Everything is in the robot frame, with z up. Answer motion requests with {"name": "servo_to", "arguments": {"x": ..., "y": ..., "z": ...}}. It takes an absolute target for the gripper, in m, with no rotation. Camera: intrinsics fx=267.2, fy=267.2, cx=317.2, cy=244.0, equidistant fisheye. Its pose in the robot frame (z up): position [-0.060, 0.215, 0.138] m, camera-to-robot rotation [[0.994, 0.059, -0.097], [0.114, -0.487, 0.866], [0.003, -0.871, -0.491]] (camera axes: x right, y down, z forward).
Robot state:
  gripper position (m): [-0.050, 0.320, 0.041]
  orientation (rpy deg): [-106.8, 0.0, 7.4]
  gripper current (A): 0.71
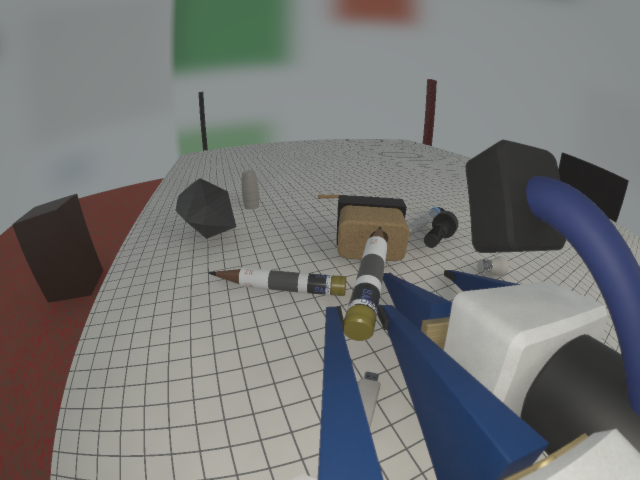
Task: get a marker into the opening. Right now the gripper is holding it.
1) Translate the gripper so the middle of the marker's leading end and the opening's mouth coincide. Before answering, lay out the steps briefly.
Now at [-0.050, 0.320, 0.041]
Move by [0.000, 0.002, -0.012]
x: -0.050 + 0.000 = -0.050
y: 0.320 + 0.002 = 0.322
z: 0.041 - 0.012 = 0.029
So: {"name": "servo_to", "arguments": {"x": -0.050, "y": 0.322, "z": 0.029}}

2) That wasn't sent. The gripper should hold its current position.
{"name": "servo_to", "arguments": {"x": -0.050, "y": 0.320, "z": 0.041}}
